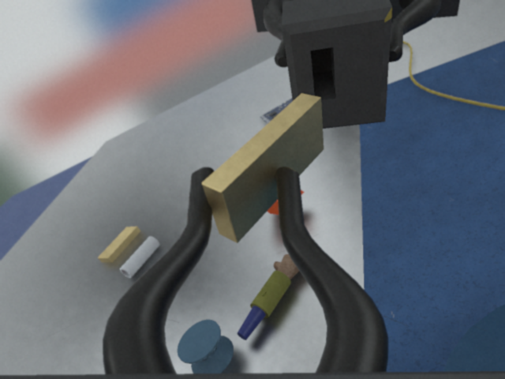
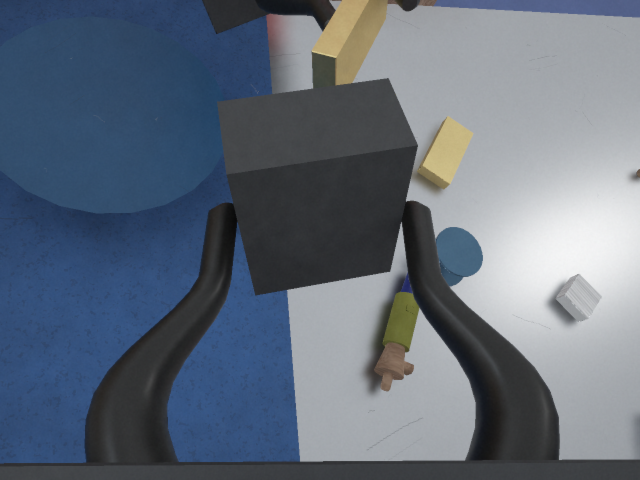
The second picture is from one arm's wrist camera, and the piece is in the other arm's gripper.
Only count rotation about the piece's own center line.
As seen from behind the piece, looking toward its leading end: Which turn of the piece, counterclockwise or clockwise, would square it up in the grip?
clockwise
